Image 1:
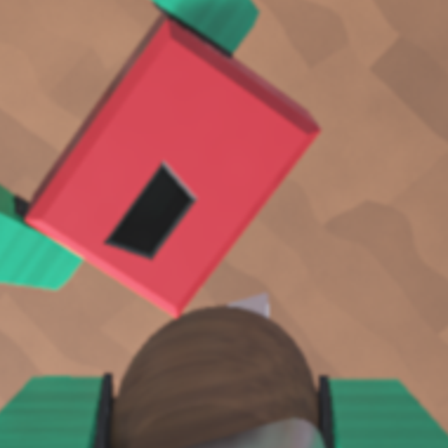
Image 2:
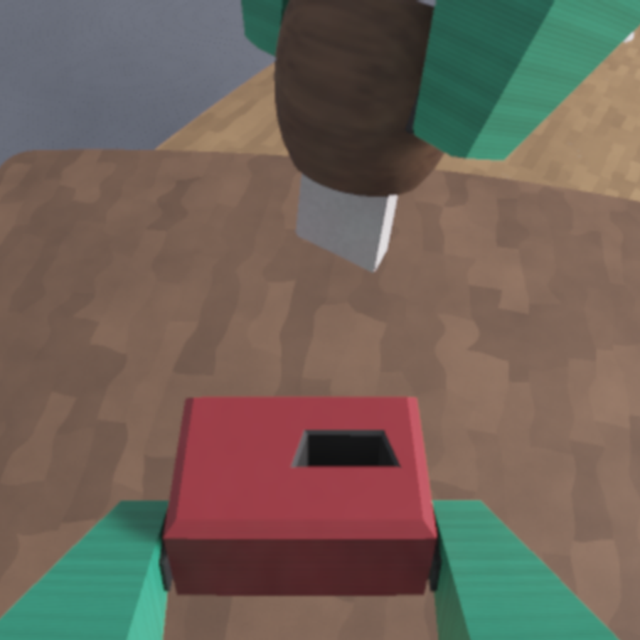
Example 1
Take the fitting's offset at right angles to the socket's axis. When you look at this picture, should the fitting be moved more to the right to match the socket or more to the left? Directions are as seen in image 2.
right
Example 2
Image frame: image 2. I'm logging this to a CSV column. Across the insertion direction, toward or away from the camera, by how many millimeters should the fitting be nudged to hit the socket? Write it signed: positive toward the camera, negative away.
10.5
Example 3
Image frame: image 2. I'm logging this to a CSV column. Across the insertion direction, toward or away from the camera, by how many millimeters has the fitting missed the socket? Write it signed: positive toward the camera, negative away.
-10.5
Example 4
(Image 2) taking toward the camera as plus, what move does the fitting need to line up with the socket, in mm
+10.5 mm
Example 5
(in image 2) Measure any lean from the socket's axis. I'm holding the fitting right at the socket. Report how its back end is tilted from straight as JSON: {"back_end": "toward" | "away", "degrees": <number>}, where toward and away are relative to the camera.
{"back_end": "toward", "degrees": 6}
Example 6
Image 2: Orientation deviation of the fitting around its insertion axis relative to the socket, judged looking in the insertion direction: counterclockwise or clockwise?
clockwise
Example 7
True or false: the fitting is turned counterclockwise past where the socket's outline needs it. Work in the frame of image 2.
False
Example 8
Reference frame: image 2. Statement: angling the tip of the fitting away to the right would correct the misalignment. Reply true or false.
true
